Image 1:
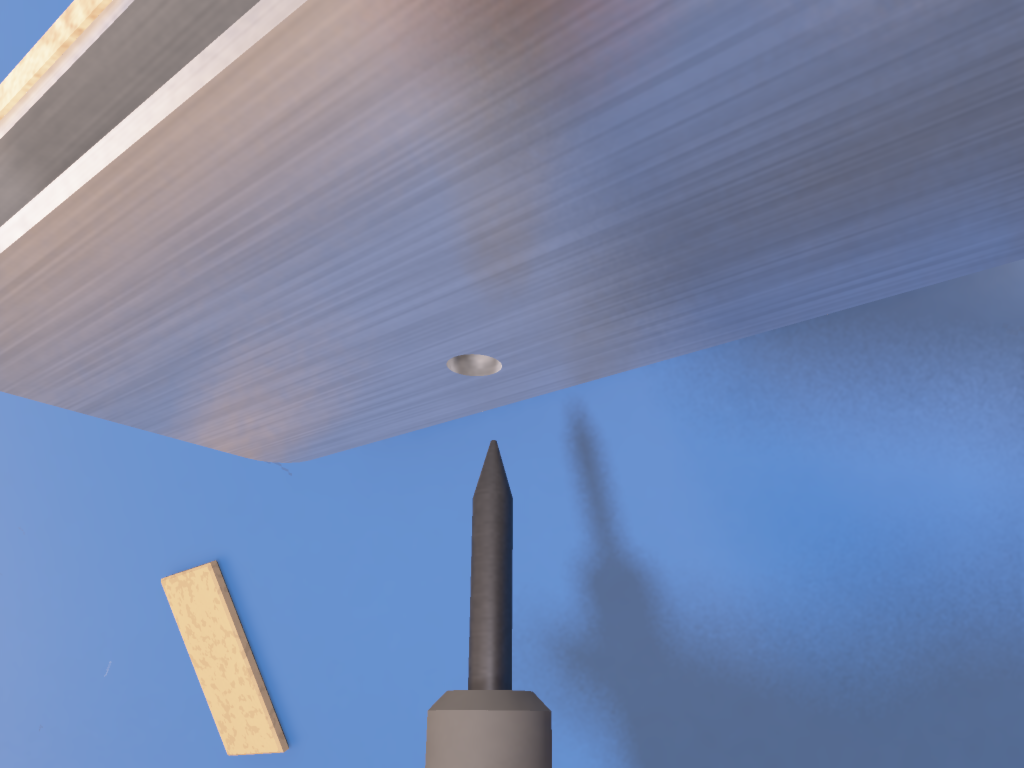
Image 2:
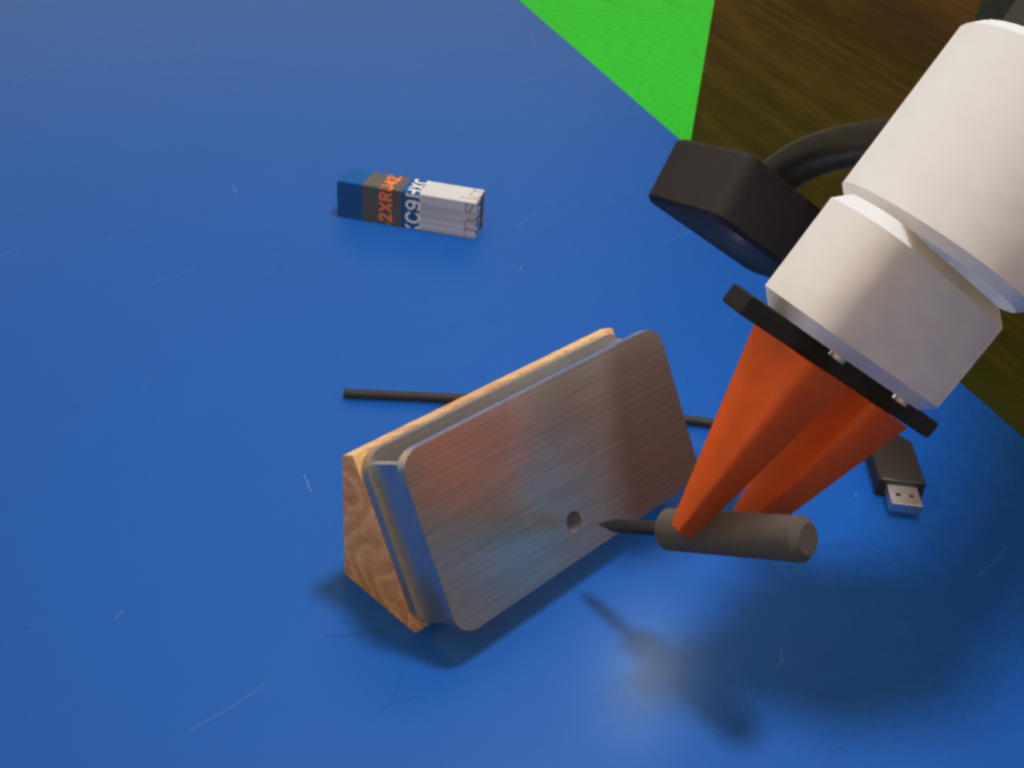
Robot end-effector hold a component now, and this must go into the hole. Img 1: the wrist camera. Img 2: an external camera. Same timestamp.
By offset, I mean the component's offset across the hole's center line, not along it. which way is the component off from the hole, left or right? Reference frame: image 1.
right

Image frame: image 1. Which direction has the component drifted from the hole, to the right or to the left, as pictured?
It has drifted to the right.

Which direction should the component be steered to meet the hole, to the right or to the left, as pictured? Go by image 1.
It should be steered to the left.
